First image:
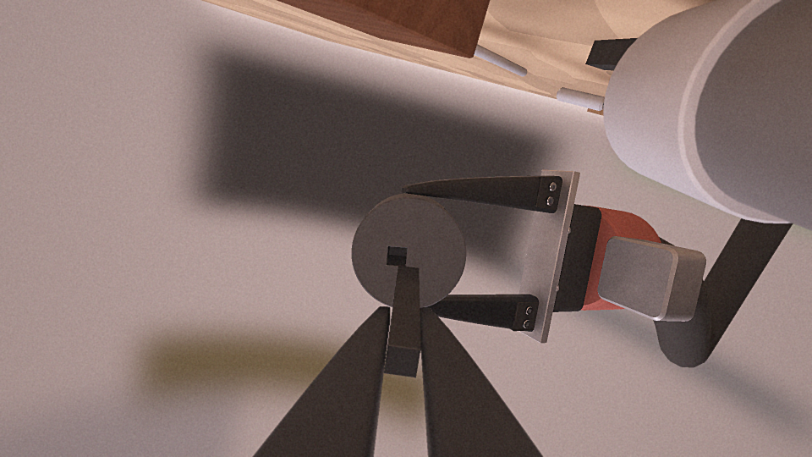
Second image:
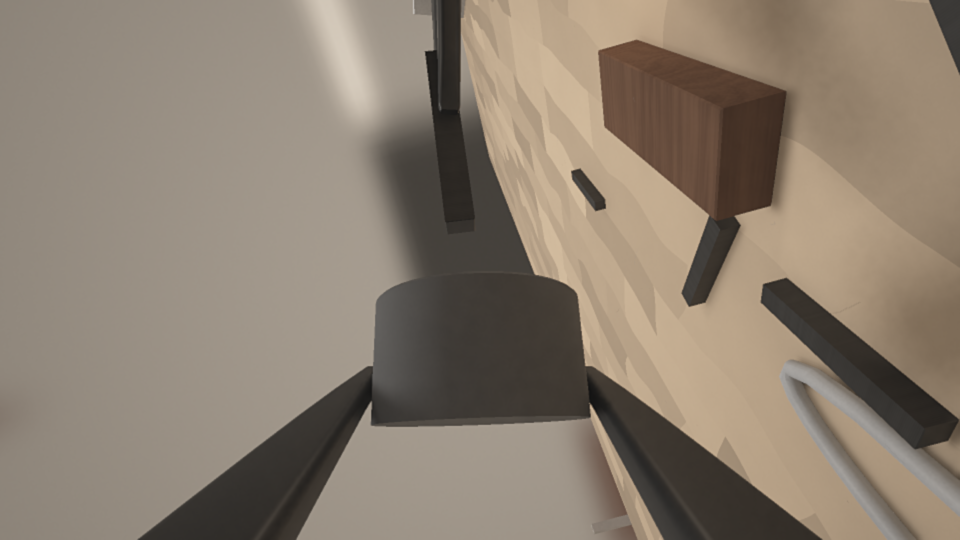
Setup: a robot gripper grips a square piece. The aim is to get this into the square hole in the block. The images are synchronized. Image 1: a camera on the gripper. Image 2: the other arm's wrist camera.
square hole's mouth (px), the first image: [396, 256]
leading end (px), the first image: [407, 276]
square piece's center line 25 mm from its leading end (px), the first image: [405, 303]
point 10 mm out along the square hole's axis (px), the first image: [396, 261]
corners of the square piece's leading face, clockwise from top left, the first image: [398, 265], [419, 267], [415, 287], [395, 284]
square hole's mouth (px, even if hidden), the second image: [471, 308]
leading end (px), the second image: [460, 227]
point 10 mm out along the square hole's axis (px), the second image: [470, 273]
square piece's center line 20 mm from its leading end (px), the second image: [452, 163]
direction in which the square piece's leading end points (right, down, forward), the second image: [0.13, 0.93, -0.34]
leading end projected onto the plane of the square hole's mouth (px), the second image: [462, 303]
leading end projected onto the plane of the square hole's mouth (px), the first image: [407, 263]
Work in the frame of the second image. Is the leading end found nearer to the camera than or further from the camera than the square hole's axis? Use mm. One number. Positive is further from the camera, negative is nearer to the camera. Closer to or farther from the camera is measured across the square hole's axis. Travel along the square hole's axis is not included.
-4.9
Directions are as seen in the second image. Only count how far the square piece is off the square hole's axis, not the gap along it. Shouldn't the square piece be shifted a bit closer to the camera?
No
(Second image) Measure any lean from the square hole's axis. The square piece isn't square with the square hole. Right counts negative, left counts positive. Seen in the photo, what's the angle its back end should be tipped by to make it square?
-6°
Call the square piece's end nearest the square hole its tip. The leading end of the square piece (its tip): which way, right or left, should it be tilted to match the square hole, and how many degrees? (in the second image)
Left, 6°
